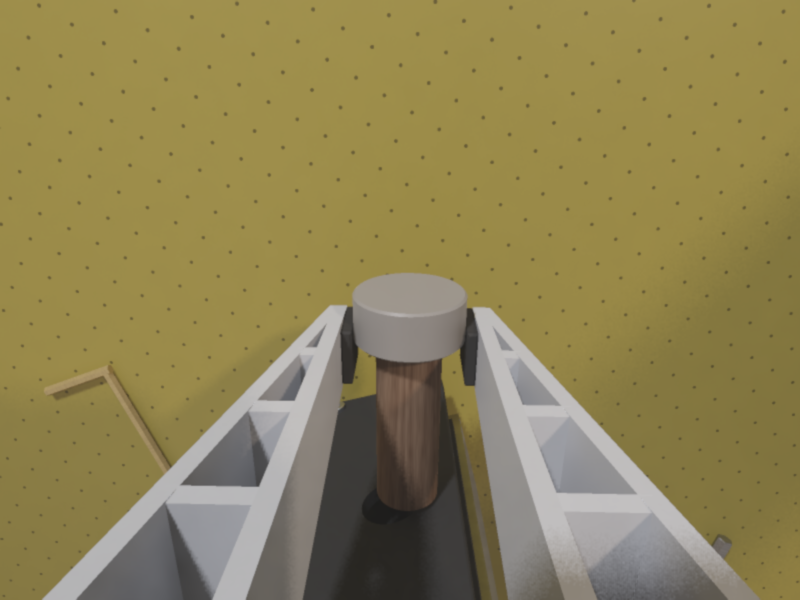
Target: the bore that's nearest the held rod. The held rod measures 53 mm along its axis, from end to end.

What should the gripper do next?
Tilt the held rod's back end 13.8 degrees left and 5.2 degrees away from the camera, pivoting on its tip. Shift the held rod 5 mm left and 2 mm away from the camera. Then guide it straight in.

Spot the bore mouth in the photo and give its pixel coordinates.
(391, 501)

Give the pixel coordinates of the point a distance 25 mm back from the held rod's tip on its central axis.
(408, 404)

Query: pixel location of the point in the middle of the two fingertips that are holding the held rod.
(409, 331)

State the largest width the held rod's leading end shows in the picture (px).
60

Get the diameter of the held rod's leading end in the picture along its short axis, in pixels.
41

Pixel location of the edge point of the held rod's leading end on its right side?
(435, 485)

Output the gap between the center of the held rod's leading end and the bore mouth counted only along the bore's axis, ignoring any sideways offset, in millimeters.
3

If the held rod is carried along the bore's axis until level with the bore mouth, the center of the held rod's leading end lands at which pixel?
(410, 499)

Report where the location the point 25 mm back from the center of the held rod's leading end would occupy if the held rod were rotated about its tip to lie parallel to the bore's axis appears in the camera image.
(381, 404)

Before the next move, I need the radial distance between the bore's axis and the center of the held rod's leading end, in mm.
5
